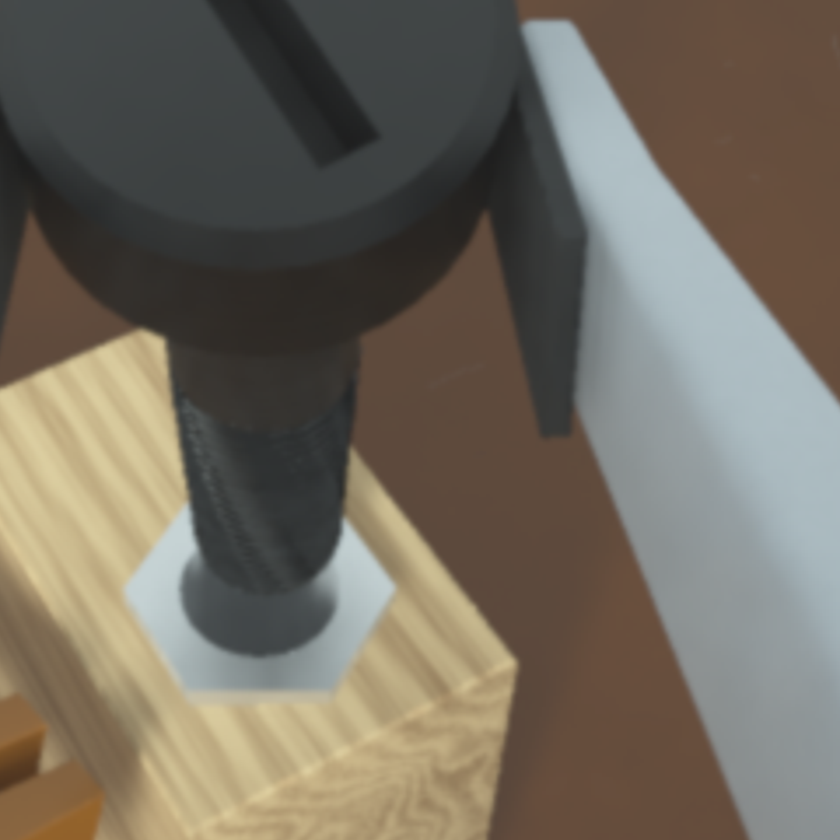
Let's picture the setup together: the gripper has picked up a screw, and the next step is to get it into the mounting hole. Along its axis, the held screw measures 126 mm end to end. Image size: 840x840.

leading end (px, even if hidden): (267, 525)
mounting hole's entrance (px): (259, 588)
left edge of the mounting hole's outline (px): (179, 588)
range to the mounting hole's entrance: 26.3 cm
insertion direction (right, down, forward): [-0.01, 0.66, 0.75]
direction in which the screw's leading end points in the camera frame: [-0.01, 0.38, 0.92]
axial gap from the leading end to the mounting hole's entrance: 8.8 mm
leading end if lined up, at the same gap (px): (259, 549)
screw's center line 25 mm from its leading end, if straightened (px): (267, 403)
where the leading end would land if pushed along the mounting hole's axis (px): (267, 563)

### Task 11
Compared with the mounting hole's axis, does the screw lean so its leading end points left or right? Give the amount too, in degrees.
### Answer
0°

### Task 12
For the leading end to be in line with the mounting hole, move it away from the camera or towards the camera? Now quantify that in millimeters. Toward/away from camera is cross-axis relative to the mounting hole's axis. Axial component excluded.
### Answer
3.9 mm towards

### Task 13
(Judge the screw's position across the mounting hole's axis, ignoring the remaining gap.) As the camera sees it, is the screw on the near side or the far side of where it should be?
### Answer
the far side

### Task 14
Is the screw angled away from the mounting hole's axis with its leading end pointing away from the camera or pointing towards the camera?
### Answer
away
